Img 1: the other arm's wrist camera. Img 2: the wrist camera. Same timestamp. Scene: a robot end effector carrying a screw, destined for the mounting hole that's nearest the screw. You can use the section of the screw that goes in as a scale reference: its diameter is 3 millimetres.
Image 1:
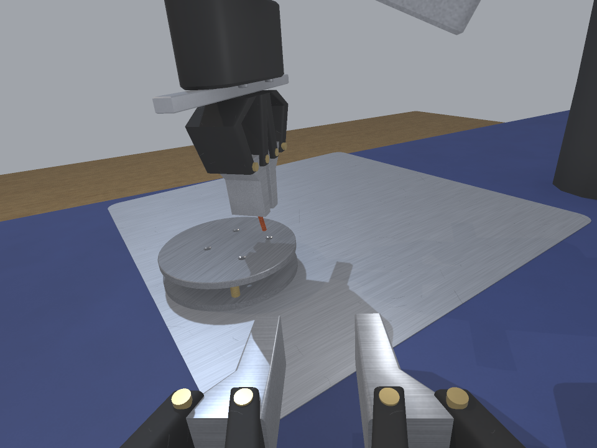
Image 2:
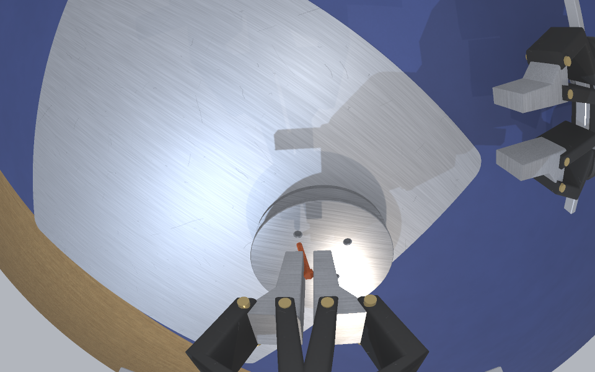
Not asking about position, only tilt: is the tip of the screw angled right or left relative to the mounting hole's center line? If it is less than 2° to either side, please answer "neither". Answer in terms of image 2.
left

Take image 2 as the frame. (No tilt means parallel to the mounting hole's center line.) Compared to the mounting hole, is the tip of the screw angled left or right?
Left.

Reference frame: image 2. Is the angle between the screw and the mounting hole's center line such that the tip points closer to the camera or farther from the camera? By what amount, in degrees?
closer, 2°

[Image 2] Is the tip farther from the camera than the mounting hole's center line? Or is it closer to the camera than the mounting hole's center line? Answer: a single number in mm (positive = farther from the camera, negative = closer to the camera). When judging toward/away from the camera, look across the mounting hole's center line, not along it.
+2.1

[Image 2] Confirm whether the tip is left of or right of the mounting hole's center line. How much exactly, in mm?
right, 1.0 mm

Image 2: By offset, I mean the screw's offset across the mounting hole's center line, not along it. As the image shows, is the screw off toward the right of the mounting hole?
Yes
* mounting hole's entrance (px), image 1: [269, 237]
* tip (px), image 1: [264, 229]
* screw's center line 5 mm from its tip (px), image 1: [262, 223]
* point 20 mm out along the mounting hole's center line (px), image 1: [266, 209]
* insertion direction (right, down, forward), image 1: [0.06, 0.90, 0.42]
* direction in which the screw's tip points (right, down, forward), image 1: [0.19, 0.78, 0.60]
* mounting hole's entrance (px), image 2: [297, 234]
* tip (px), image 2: [299, 244]
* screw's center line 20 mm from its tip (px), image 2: [307, 271]
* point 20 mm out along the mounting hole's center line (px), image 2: [295, 258]
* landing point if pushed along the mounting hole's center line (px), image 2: [299, 237]
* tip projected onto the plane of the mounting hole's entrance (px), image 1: [265, 238]
